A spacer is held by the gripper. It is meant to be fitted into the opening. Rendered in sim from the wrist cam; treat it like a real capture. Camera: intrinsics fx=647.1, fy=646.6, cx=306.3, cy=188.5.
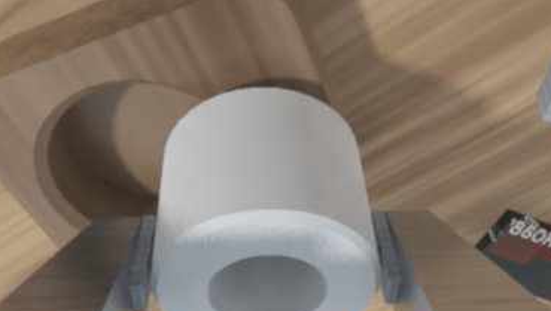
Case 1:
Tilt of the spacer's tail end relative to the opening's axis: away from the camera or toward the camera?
Away

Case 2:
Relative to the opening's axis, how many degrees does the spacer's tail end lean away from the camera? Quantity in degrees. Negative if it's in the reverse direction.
6

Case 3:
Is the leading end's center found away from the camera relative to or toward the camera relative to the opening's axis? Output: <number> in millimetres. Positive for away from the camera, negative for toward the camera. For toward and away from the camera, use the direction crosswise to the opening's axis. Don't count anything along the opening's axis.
-7.5

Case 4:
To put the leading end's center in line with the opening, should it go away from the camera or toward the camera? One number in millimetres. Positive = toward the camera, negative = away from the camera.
-7.5

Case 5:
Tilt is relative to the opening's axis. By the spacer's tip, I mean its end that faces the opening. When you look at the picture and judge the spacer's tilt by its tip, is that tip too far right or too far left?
The tip is too far left.

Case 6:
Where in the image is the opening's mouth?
(148, 175)

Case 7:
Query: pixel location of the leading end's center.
(262, 165)

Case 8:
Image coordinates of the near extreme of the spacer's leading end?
(276, 88)

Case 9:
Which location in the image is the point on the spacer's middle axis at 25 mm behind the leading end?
(267, 276)

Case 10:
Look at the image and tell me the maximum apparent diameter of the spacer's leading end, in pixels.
193 px

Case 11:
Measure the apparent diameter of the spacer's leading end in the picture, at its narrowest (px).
140 px

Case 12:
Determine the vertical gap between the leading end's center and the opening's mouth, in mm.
3.2 mm

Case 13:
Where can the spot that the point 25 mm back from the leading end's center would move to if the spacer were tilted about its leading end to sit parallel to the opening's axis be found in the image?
(264, 264)

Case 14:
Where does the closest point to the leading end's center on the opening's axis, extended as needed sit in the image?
(146, 186)
